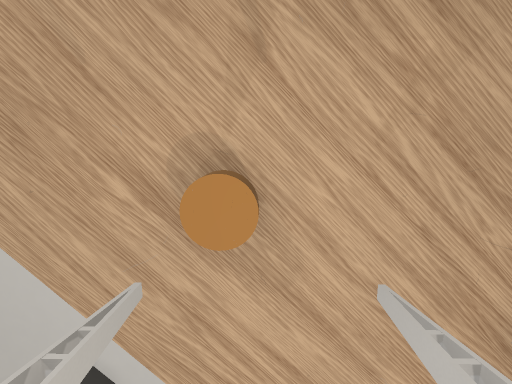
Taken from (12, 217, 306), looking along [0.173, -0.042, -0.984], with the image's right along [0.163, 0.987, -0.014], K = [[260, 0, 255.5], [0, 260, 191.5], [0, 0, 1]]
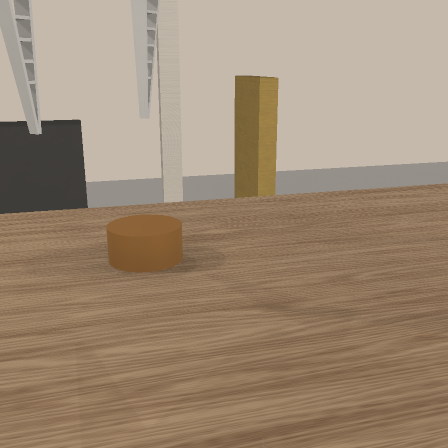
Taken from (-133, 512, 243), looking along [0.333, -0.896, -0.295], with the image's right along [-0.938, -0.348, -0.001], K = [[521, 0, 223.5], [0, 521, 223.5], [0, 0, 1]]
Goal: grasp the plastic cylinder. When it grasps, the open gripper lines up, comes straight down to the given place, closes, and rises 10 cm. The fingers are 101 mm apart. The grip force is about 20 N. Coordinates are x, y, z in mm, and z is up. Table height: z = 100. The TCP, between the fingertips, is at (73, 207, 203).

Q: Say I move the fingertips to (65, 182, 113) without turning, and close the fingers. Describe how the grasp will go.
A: It's held firmly, and lifts cleanly.
